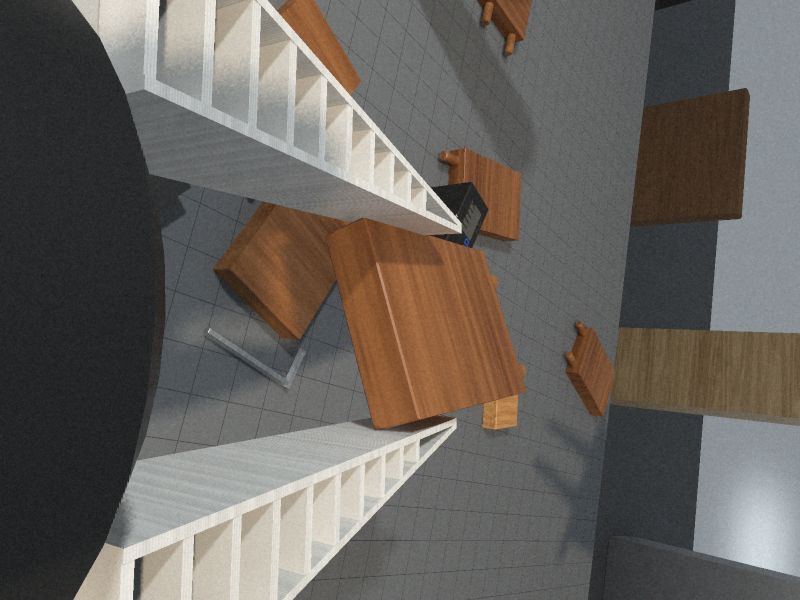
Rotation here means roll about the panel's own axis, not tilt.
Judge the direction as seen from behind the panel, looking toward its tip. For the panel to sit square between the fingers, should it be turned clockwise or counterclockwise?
clockwise
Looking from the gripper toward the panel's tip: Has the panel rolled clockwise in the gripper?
no
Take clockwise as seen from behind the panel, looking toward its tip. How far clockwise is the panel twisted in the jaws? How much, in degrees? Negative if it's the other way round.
-19
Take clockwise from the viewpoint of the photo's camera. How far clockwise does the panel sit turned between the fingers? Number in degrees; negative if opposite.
-19
